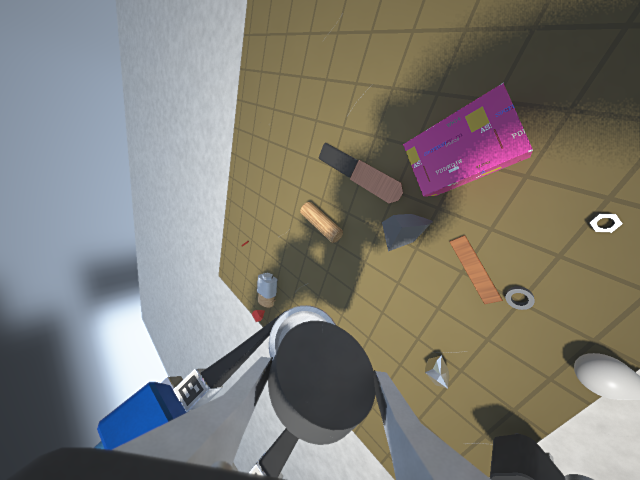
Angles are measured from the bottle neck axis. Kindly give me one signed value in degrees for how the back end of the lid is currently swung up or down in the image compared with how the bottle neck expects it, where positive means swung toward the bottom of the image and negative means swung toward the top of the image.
-25.6°

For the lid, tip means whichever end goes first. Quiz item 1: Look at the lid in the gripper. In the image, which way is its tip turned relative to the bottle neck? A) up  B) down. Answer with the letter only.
B

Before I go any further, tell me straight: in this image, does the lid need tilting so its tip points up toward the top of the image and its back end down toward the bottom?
Yes

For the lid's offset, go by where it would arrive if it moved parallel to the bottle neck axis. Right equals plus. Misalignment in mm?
7.7 mm

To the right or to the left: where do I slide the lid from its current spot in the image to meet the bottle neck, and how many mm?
To the left, 7.7 mm

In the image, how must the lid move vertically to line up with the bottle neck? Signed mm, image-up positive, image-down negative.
+22.0 mm

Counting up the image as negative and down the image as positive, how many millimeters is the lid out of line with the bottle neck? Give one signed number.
+22.0 mm

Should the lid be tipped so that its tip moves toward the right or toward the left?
Its tip should move toward the right.
